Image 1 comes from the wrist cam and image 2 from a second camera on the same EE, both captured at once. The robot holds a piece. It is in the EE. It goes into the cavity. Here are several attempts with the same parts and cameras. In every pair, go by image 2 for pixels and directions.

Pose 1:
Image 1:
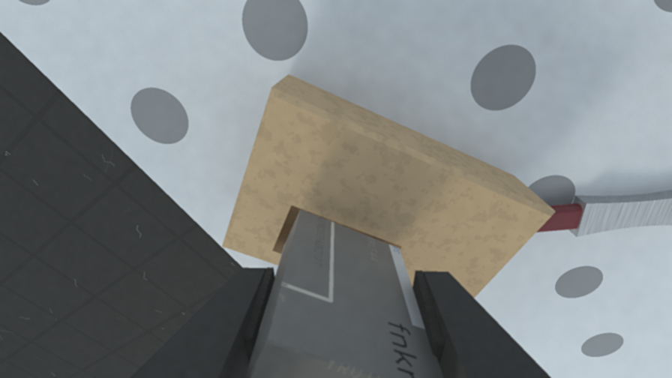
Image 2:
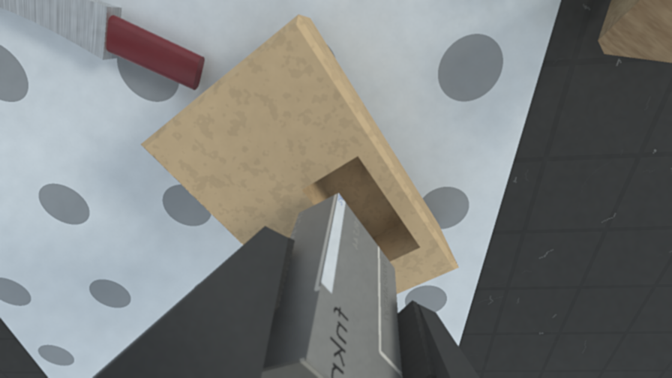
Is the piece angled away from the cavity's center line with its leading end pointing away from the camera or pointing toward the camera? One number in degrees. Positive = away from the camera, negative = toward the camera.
-4
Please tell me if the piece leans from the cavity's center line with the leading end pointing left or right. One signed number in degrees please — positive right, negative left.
5
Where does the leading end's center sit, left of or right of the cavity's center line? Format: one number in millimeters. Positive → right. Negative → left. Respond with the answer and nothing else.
-4.4
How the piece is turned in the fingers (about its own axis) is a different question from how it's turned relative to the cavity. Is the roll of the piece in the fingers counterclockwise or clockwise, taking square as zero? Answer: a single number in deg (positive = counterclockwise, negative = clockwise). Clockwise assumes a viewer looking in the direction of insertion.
-24
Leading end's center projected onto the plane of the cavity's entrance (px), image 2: (349, 229)

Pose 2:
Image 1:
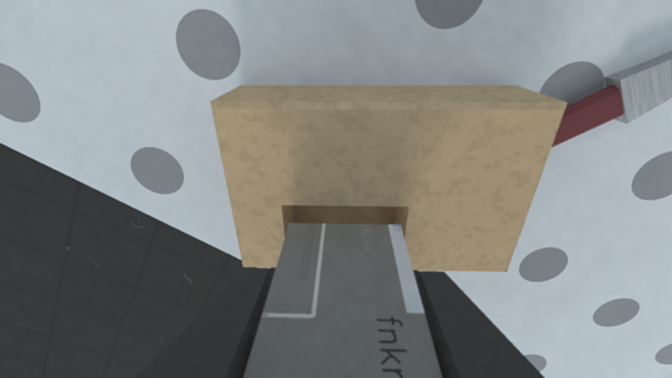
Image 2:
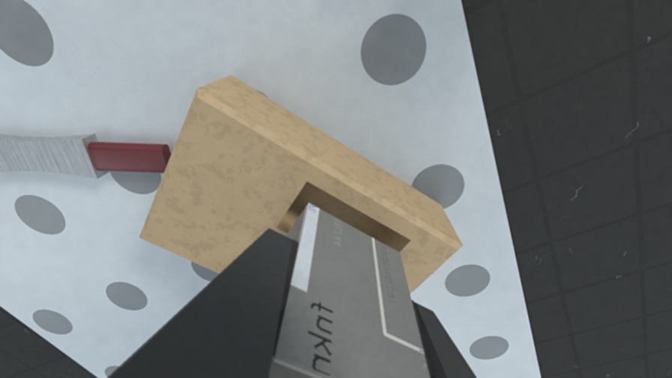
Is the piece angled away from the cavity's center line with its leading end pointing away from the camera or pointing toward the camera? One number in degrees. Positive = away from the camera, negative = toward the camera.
0
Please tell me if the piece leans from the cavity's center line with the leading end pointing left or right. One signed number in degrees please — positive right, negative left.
0
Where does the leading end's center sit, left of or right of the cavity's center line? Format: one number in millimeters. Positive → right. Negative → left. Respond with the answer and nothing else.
0.0
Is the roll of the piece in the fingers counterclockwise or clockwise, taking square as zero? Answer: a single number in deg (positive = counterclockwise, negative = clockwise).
0
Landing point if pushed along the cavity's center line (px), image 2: (343, 233)

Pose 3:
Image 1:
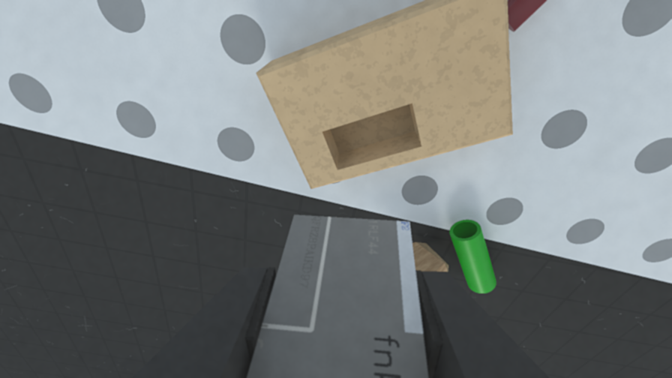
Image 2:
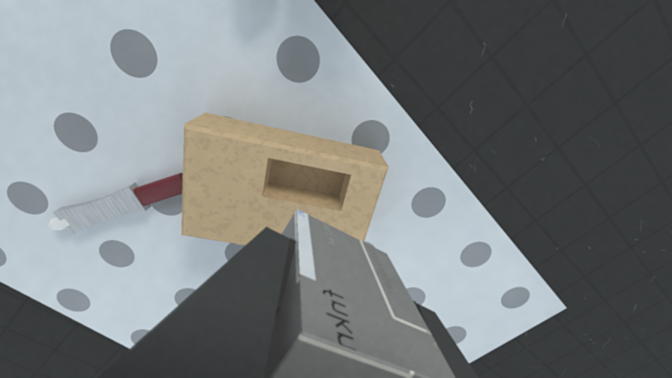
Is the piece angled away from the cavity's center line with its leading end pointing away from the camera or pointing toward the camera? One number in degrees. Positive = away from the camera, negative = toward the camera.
5
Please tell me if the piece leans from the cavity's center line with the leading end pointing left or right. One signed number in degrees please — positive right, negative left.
-5
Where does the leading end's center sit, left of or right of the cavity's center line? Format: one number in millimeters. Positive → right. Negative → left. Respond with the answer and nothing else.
9.5
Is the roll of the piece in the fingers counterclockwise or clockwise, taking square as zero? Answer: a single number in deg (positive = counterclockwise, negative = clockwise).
0
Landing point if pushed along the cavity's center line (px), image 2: (329, 181)

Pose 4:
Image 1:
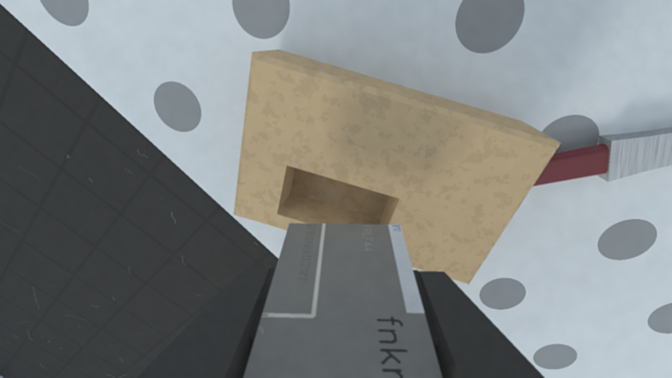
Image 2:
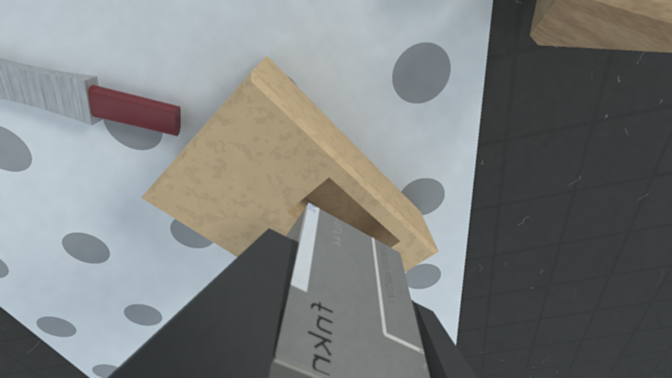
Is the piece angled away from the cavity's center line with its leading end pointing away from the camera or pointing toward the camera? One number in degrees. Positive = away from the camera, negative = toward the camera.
5
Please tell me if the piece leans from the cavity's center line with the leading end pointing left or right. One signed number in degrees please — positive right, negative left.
4
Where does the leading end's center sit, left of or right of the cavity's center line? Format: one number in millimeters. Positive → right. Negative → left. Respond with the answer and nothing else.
-1.2
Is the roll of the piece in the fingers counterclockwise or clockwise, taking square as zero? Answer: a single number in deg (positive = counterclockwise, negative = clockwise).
0
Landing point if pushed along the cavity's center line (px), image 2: (341, 214)

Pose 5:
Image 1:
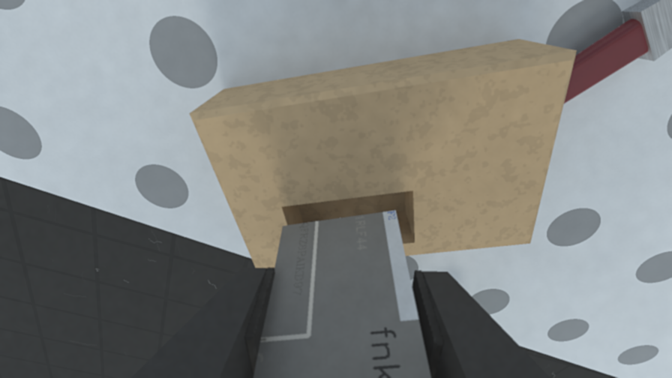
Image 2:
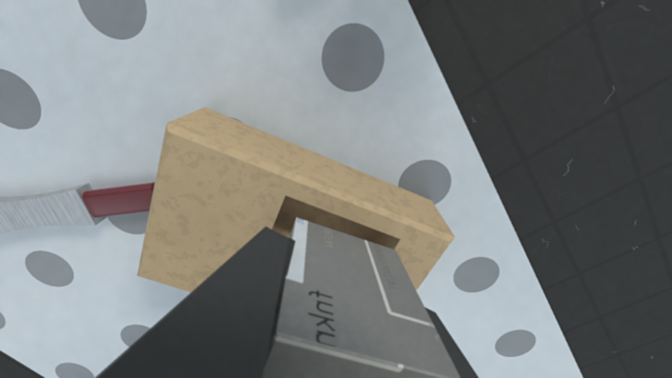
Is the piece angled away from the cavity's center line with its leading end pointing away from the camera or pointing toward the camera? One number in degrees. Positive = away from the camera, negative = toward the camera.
8
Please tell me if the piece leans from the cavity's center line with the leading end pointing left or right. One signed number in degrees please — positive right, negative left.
-4
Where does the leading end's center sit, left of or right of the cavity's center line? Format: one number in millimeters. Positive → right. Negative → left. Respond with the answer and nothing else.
2.0
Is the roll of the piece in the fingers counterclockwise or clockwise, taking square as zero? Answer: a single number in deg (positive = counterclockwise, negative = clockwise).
11
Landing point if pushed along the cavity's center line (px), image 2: (339, 245)

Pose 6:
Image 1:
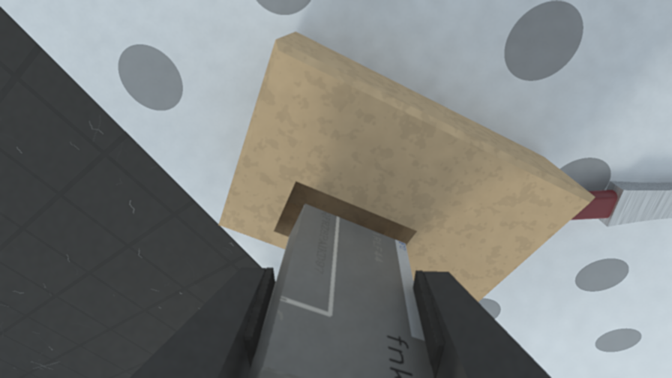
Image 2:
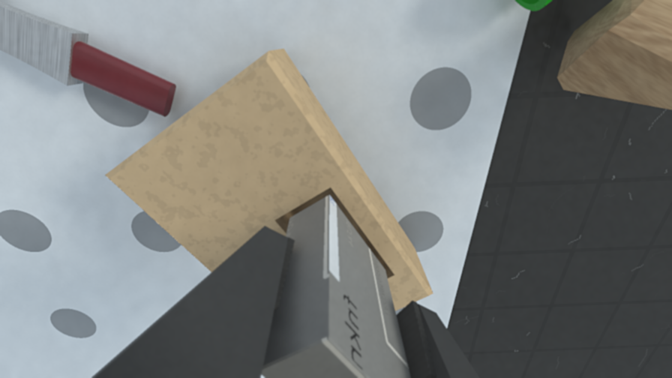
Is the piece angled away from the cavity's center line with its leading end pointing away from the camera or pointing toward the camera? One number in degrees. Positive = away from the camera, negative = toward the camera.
0
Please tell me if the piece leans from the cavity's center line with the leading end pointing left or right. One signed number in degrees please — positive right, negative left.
0
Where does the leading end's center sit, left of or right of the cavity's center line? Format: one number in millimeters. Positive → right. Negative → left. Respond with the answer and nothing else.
0.6
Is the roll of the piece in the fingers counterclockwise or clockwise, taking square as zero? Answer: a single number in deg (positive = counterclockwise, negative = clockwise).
-25
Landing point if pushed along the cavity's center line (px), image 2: (339, 242)
